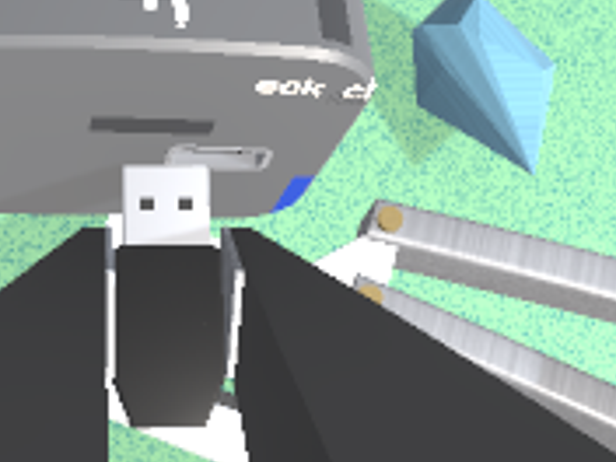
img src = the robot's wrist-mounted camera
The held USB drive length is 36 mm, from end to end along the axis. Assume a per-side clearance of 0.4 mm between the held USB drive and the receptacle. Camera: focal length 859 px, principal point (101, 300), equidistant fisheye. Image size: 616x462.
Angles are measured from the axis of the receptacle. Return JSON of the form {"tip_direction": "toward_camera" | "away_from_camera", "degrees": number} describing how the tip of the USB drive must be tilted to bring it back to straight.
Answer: {"tip_direction": "away_from_camera", "degrees": 4}
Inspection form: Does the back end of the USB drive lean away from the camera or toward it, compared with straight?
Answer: The back end leans 4° away from the camera.
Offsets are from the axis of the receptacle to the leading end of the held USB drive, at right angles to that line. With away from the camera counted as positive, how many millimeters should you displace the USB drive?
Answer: -2.9 mm
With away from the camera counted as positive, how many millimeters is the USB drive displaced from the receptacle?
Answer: 2.9 mm
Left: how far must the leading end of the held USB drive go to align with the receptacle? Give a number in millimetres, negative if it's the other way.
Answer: -7.7
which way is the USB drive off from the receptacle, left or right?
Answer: left
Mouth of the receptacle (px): (218, 158)
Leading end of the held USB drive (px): (164, 170)
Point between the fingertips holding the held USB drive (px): (165, 275)
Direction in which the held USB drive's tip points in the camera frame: [0.00, -0.98, 0.19]
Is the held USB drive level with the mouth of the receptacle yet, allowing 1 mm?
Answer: Yes
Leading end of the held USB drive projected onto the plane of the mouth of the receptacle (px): (164, 168)
